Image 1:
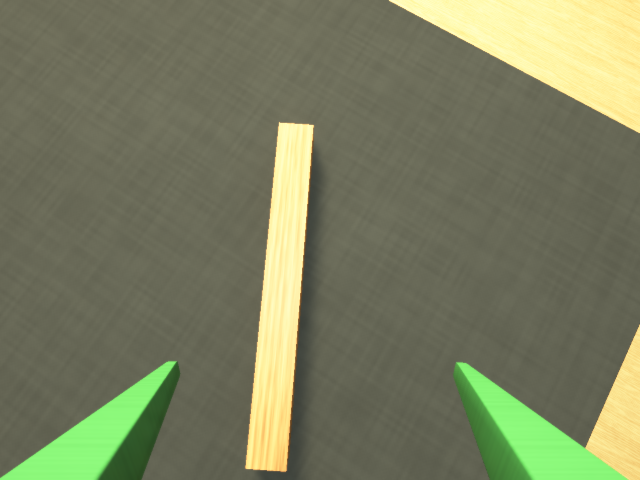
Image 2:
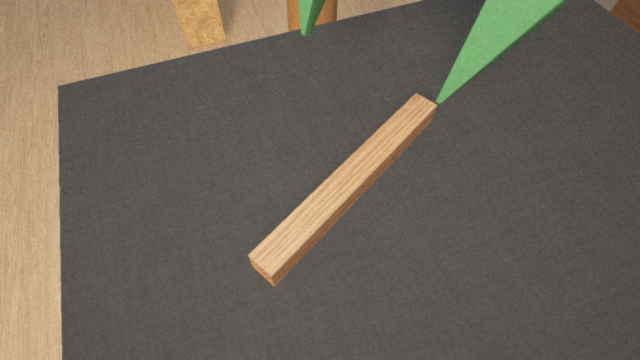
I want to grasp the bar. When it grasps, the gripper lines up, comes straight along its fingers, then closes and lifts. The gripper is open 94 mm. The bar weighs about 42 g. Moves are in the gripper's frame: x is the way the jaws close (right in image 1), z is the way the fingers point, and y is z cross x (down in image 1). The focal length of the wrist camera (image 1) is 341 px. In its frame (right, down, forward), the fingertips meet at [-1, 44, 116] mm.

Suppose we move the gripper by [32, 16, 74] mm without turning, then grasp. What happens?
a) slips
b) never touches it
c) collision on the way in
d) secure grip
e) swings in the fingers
c

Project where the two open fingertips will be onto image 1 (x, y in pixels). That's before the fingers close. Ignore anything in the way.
[290, 287] and [458, 288]

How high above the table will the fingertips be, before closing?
8 mm
